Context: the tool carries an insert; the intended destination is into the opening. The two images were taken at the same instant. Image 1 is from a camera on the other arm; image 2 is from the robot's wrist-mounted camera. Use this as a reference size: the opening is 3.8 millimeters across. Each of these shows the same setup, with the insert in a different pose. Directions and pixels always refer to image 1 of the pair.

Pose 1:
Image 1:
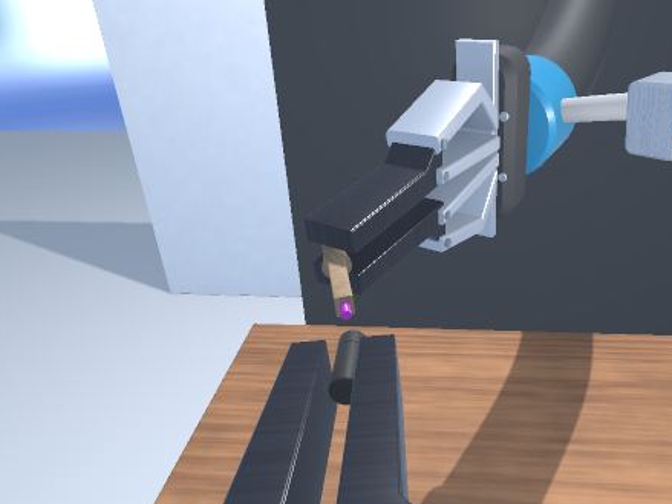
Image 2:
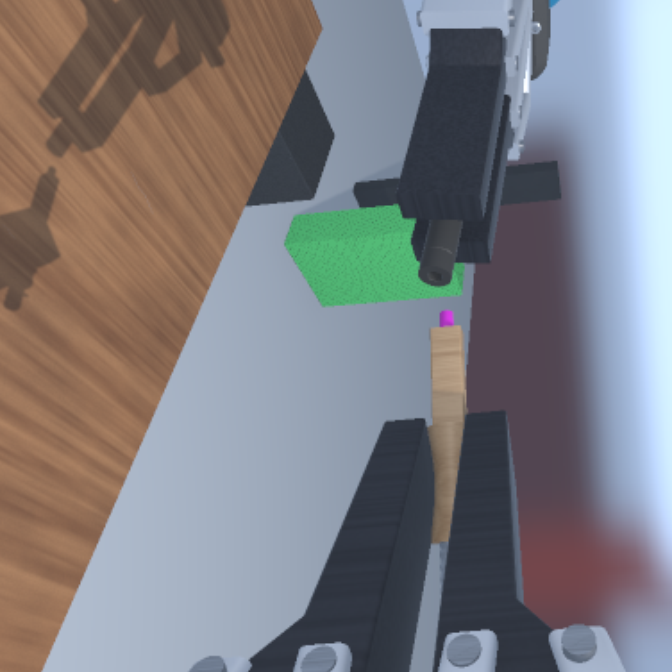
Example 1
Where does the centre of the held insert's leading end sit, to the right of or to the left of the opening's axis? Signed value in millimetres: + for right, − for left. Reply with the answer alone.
-4

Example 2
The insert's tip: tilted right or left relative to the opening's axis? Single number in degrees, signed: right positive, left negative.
13

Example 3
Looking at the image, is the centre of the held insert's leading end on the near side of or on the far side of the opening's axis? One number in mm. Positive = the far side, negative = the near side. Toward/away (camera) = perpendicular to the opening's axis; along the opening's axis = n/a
-3

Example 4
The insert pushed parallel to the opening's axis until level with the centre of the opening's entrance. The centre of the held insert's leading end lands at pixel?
[343, 331]

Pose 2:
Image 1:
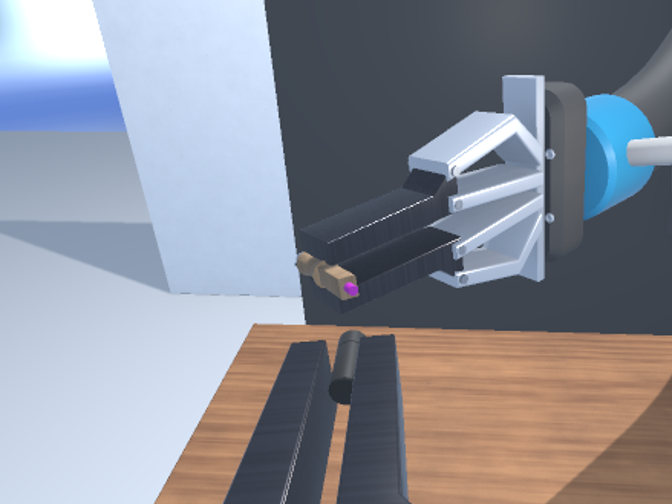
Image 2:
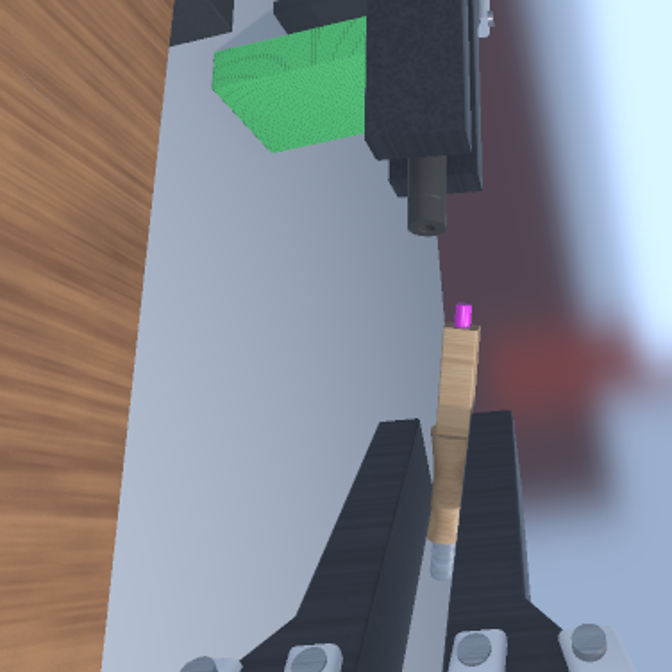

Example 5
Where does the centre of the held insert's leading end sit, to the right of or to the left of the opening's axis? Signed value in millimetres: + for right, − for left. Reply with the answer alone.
-3

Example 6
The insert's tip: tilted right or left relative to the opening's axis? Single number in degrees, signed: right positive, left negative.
22

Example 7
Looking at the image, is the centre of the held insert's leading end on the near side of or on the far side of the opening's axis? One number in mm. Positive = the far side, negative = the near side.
-8

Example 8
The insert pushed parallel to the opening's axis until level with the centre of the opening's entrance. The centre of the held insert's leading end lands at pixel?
[348, 319]

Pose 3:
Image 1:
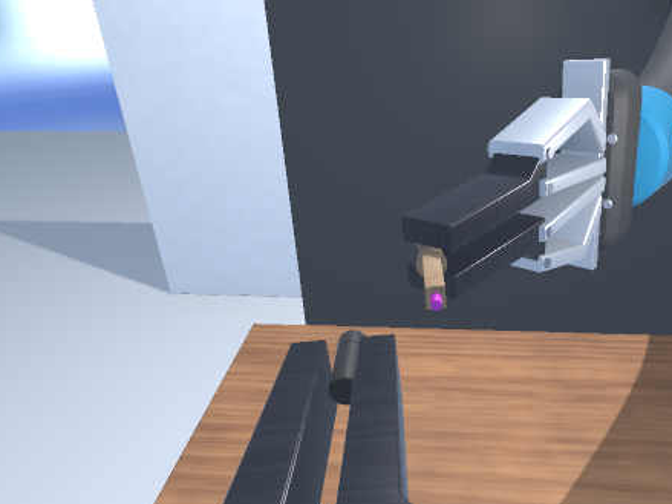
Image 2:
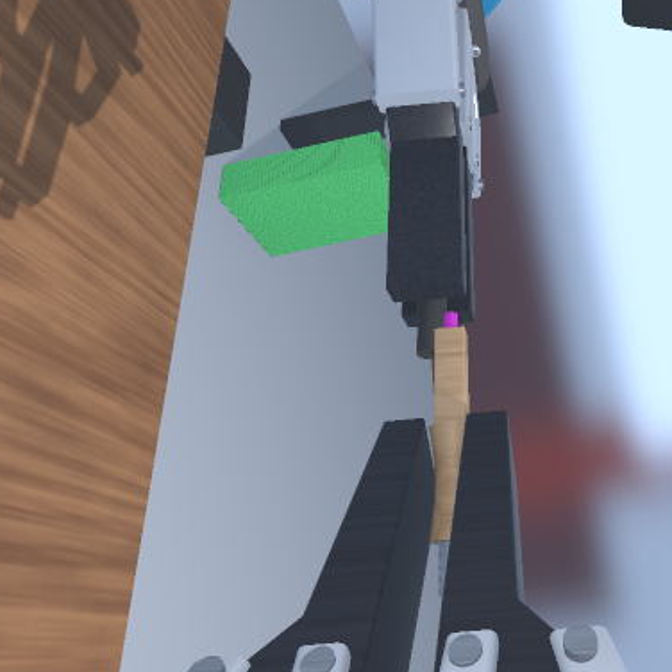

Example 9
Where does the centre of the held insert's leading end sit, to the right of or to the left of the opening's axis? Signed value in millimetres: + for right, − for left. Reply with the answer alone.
25

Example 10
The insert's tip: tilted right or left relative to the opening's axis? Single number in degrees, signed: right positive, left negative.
0

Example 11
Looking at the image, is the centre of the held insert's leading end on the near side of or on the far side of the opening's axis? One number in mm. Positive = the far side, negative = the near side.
-13

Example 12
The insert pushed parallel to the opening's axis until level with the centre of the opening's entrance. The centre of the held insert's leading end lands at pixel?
[436, 305]

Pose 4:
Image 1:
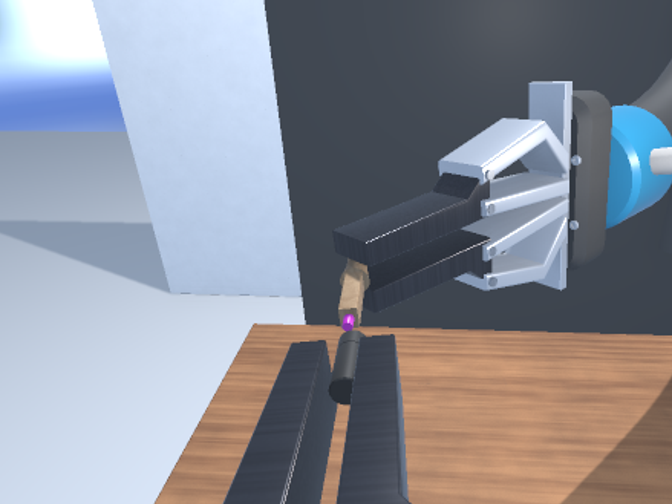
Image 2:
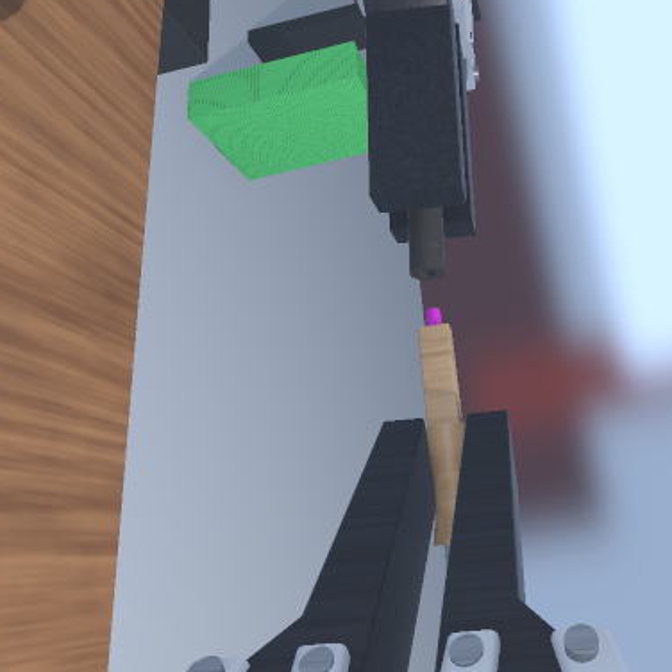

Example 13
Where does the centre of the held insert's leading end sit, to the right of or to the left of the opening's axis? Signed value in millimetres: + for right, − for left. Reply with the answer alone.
-3

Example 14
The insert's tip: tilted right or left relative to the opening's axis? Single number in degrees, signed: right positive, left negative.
1

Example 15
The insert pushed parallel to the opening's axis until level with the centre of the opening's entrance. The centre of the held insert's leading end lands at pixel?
[344, 342]

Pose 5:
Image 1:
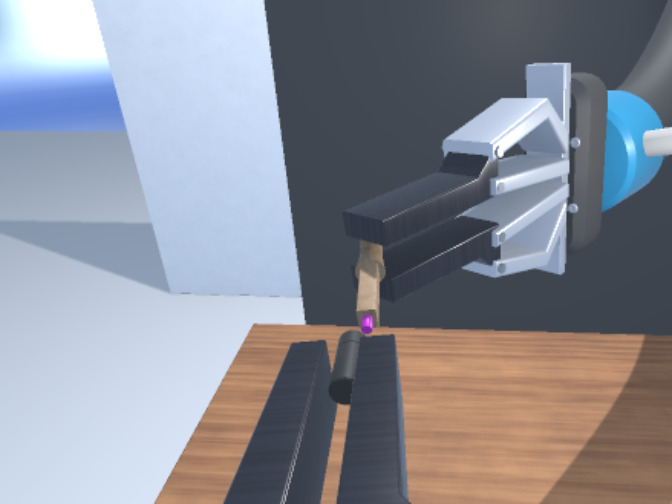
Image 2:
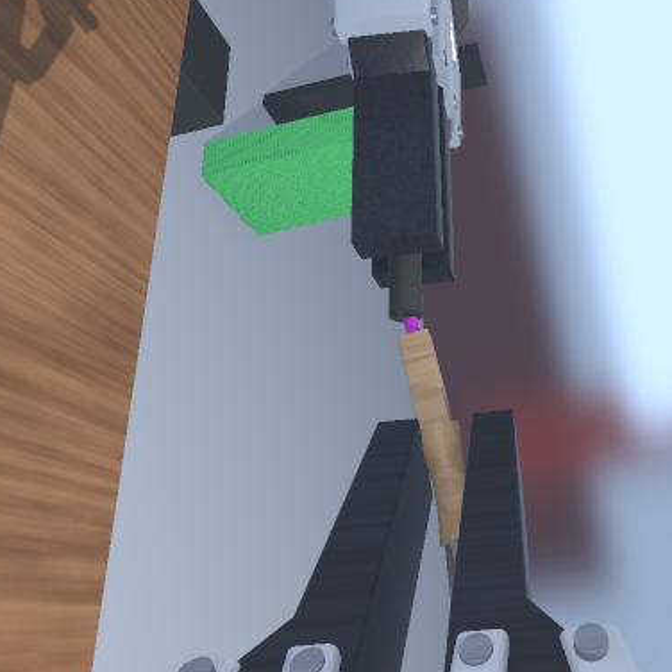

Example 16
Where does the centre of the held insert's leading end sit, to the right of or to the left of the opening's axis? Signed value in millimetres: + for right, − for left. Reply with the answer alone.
3

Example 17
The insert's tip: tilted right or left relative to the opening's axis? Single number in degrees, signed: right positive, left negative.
3

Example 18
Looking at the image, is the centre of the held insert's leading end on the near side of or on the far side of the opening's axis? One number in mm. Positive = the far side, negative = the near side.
-3

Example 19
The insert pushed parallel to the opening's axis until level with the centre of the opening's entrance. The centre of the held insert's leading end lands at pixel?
[366, 335]

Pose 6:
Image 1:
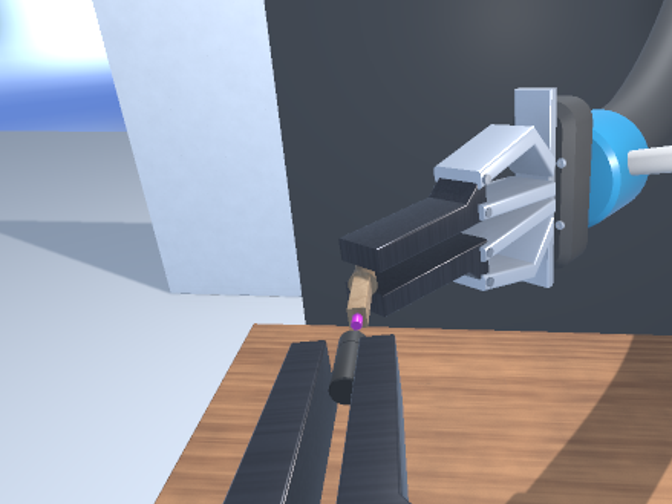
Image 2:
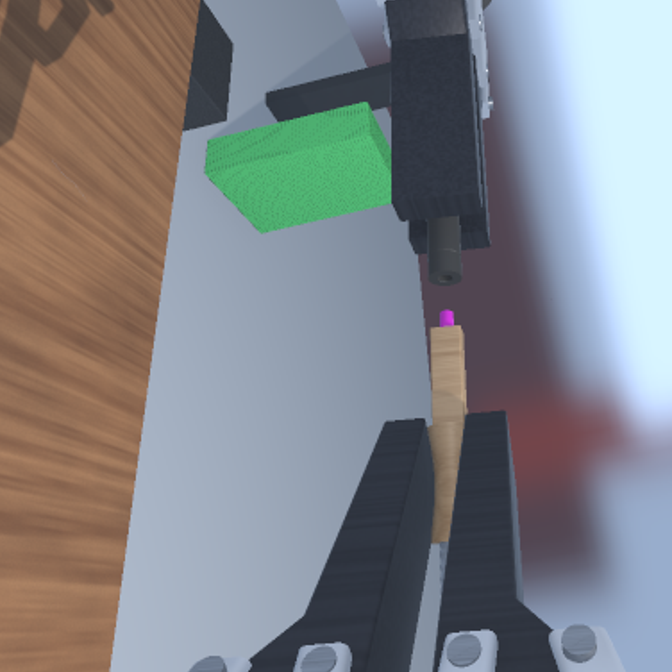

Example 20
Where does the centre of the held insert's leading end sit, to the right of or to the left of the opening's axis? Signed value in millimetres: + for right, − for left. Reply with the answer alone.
0

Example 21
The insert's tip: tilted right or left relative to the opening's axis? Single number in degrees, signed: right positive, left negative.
0

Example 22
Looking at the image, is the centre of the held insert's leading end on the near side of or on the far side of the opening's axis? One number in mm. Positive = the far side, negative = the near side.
0

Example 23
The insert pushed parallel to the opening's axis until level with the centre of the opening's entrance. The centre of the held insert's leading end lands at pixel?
[353, 342]
